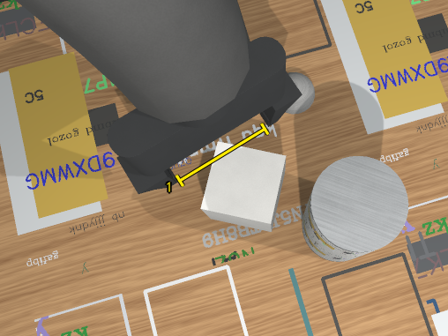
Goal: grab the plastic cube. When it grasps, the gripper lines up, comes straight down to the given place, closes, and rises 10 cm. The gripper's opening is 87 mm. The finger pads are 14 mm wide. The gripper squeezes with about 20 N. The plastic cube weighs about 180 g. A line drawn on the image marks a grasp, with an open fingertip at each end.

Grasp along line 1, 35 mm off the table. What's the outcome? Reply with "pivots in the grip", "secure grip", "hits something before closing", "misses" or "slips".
slips
